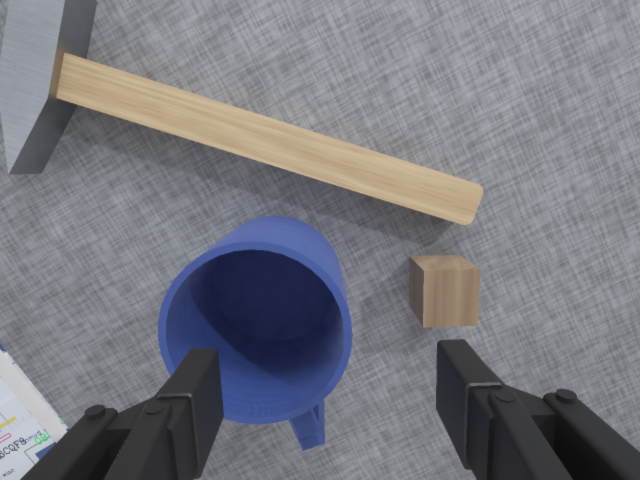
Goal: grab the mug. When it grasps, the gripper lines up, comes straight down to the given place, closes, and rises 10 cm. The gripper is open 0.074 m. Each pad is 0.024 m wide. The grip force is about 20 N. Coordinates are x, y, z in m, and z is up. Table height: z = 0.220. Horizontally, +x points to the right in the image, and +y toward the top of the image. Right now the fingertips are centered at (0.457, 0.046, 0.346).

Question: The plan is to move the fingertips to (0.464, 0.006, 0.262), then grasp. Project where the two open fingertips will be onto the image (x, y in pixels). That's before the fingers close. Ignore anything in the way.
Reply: (273, 368) and (403, 363)

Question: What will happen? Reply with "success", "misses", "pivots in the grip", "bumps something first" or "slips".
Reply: bumps something first
